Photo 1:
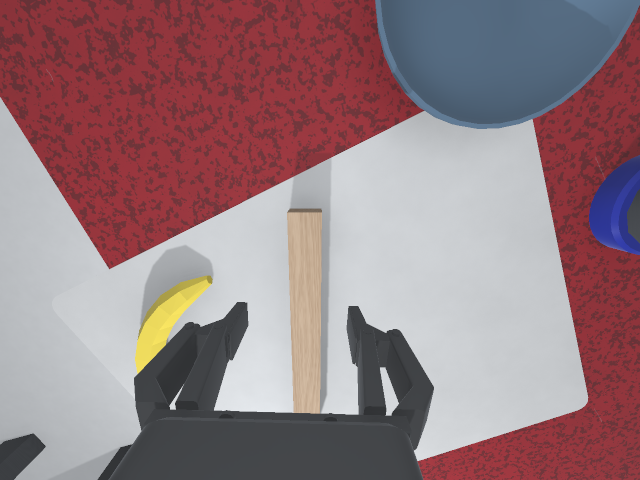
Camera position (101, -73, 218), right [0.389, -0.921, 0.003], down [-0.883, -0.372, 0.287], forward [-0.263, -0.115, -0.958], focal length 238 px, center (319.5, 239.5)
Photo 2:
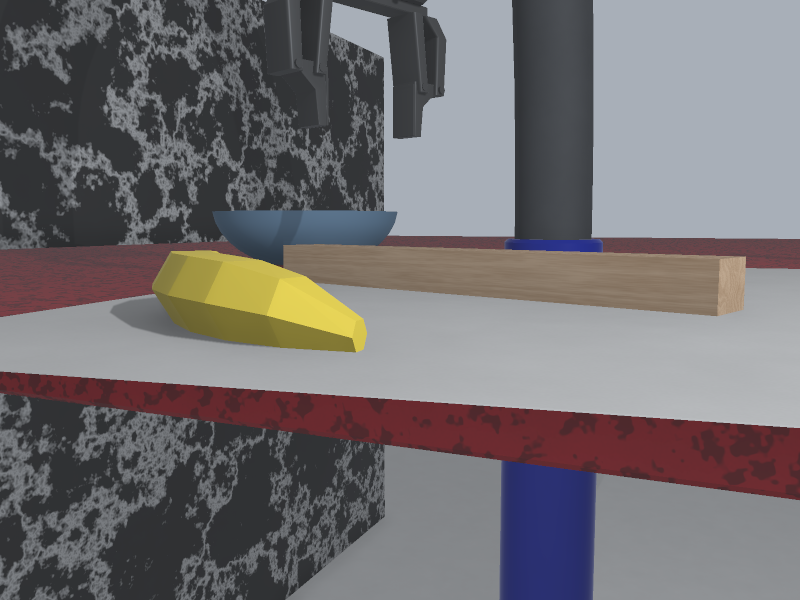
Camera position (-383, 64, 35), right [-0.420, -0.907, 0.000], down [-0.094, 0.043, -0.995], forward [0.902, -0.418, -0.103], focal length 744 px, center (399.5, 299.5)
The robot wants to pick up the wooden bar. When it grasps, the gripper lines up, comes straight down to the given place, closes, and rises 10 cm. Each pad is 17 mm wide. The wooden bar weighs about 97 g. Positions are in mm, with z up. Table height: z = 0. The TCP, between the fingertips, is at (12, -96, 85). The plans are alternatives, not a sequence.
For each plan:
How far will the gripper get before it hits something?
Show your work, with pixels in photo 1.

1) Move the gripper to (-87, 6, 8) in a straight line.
Path of the gripper's tip: (297, 315) to (175, 314)
Height above the table: 85 mm to 8 mm
After 129 mm, a finger hits the banana at (152, 321).
Answer: About 129 mm

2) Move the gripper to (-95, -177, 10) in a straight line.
Path of the gripper's tip: (297, 315) to (337, 376)
Height above the table: 85 mm to 10 mm
After 132 mm, a finger hits the wooden bar at (302, 376).
Answer: About 132 mm

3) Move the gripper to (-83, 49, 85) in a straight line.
Path of the gripper's tip: (297, 315) to (48, 355)
Height above the table: 85 mm to 85 mm
Nothing is in the way.
Answer: All the way

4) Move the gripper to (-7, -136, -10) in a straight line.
Path of the gripper's tip: (297, 315) to (334, 289)
Height above the table: 85 mm to -10 mm
After 71 mm, a finger hits the wooden bar at (291, 302).
Answer: About 71 mm
